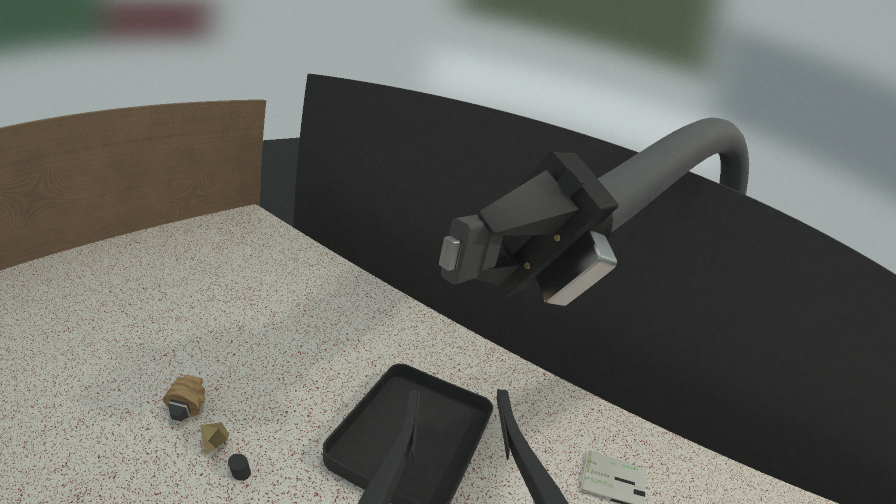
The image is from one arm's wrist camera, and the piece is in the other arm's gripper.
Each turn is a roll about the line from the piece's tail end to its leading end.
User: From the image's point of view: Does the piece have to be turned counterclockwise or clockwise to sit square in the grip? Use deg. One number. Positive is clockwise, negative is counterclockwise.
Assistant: 28
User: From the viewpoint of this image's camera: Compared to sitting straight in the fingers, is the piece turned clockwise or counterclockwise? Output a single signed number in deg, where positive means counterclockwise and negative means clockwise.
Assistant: 28
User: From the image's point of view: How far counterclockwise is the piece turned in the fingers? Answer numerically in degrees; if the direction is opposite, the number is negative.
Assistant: 28
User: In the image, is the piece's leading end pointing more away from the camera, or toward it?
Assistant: Toward
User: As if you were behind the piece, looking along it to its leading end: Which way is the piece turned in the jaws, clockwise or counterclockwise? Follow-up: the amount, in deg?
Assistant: Clockwise, 28°
